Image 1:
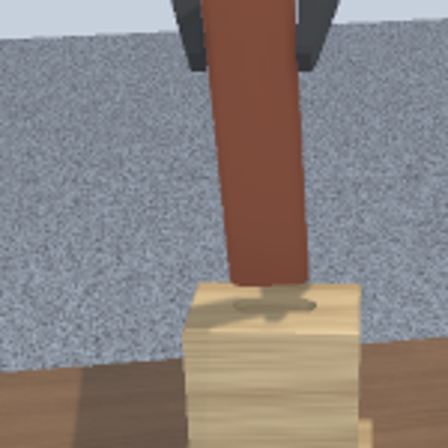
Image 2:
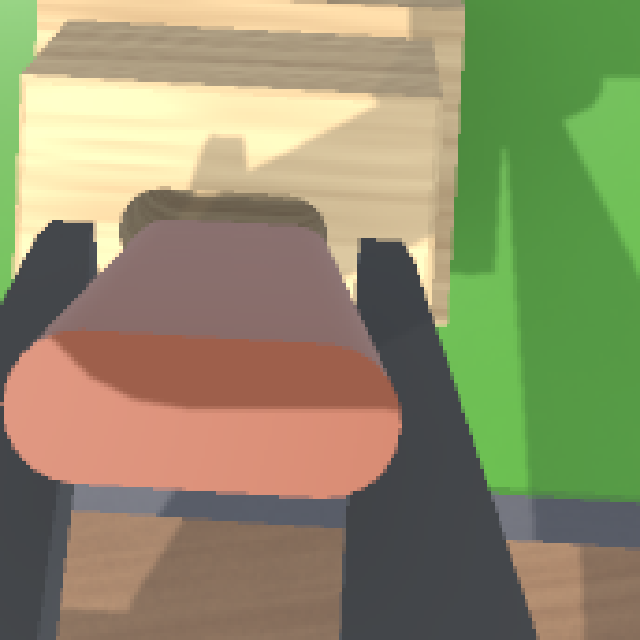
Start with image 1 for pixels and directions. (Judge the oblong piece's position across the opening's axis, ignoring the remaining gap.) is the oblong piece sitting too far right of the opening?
no

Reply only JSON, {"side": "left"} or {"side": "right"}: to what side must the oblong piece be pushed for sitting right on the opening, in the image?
{"side": "right"}

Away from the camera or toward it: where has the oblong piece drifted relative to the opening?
Away from it

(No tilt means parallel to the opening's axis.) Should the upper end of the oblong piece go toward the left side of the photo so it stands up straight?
No

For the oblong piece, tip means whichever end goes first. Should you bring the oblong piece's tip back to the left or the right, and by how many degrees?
The left, 3°

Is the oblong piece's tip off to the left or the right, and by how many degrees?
The right, 3°

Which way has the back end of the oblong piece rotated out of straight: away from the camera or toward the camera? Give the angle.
Toward the camera, 9°

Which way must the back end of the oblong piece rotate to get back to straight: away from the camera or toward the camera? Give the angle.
Away from the camera, 9°

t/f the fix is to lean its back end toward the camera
false
